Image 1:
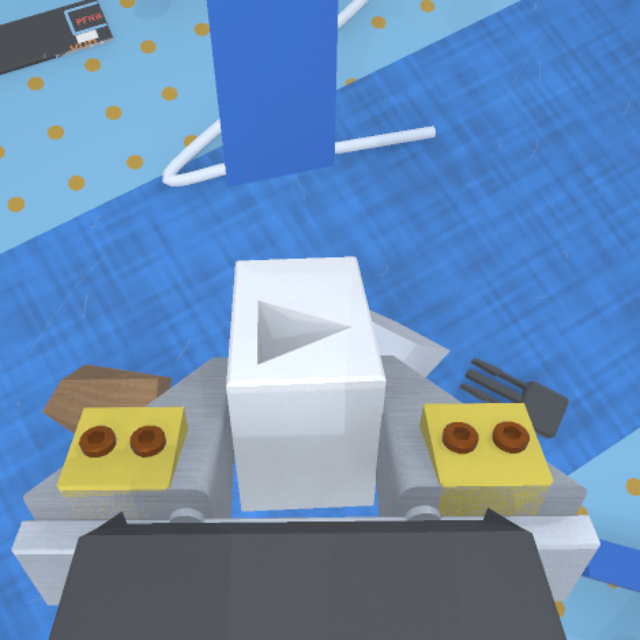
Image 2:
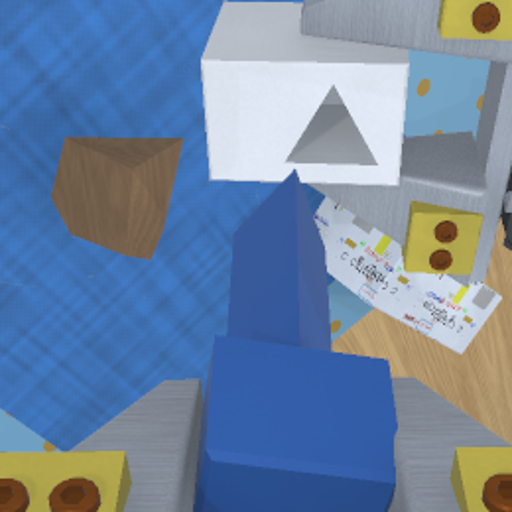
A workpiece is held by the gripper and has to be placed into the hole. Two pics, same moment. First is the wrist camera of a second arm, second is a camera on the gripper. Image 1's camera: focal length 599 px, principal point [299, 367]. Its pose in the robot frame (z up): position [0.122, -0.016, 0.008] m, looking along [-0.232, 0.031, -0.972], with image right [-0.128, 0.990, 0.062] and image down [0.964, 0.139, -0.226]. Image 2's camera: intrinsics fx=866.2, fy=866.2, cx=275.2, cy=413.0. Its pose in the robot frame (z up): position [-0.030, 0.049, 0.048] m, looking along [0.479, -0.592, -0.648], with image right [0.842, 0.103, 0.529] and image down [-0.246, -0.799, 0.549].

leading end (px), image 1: [271, 162]
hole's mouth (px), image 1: [289, 329]
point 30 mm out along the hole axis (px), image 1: [284, 180]
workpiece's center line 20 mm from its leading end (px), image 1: [264, 35]
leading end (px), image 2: [284, 217]
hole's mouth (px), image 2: [331, 138]
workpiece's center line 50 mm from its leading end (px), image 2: [286, 386]
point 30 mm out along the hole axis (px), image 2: [324, 209]
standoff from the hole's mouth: 30.1 mm
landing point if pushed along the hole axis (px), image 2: [296, 146]
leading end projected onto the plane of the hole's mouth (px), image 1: [277, 307]
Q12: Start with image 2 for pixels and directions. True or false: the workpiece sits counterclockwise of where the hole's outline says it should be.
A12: False.
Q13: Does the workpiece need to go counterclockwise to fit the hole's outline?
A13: Yes
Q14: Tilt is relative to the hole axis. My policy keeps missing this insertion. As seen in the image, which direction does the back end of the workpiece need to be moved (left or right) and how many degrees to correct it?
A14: Left, 5 degrees
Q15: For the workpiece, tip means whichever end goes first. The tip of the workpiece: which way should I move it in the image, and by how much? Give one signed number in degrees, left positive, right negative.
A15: -5°
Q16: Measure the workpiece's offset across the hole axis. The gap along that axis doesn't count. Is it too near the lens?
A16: No
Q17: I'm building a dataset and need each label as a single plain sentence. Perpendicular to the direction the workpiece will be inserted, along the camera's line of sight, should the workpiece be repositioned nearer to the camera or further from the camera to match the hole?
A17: It should be repositioned nearer to the camera.
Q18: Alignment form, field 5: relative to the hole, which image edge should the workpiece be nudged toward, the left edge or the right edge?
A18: Right edge
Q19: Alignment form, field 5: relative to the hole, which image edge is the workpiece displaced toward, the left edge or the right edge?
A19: Left edge
